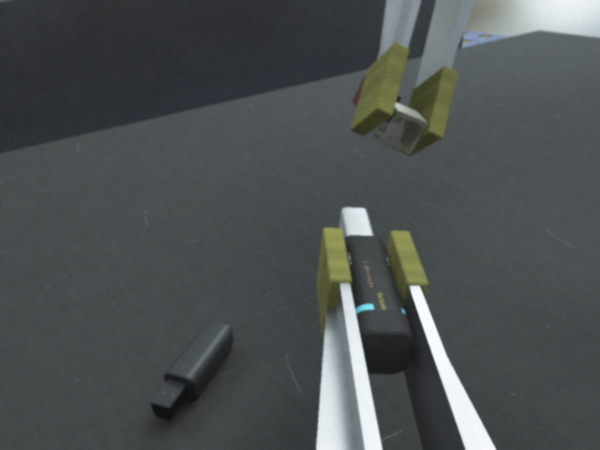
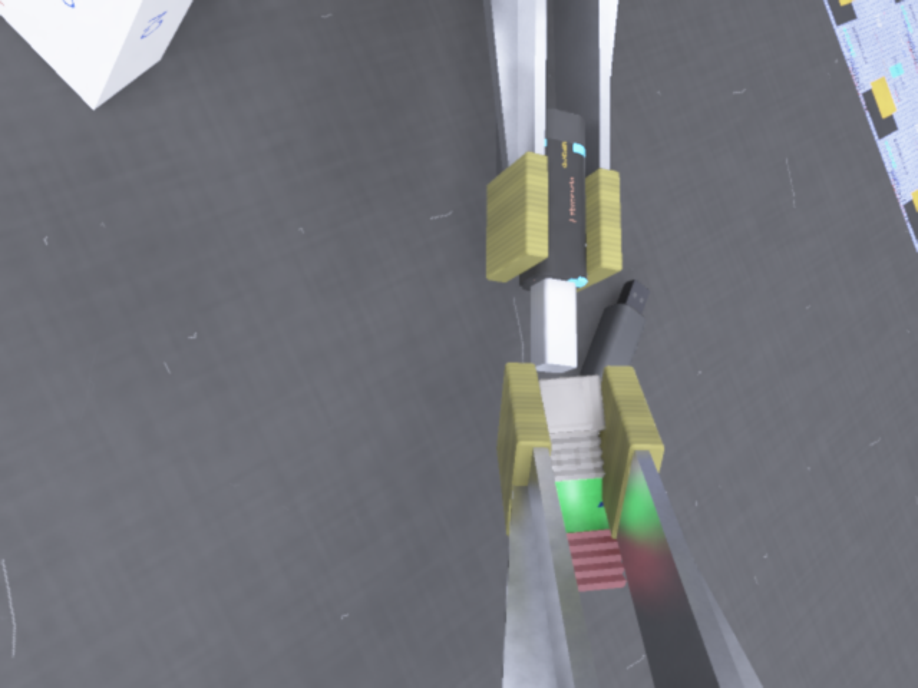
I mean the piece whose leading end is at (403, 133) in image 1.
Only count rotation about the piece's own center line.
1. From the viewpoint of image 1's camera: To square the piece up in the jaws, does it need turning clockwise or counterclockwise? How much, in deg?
0°
